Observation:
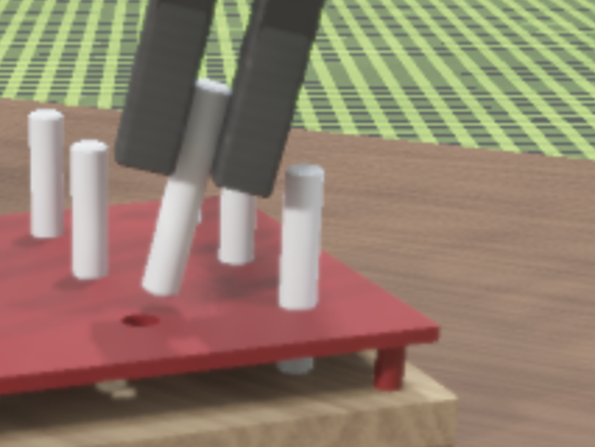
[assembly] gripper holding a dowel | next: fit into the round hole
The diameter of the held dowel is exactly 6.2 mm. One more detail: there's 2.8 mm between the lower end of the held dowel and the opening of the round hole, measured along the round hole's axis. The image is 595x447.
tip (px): (160, 291)
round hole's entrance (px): (140, 320)
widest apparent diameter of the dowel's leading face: 31 px
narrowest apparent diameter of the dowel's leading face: 9 px
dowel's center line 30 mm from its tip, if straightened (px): (161, 103)
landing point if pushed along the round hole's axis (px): (159, 307)
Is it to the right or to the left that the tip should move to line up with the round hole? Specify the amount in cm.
left, 0.3 cm
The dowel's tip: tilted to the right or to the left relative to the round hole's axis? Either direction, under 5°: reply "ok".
left
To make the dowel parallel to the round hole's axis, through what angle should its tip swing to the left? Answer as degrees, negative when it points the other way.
-13
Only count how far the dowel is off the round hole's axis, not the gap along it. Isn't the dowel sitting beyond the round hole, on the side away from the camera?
Yes
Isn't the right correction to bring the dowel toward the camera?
Yes
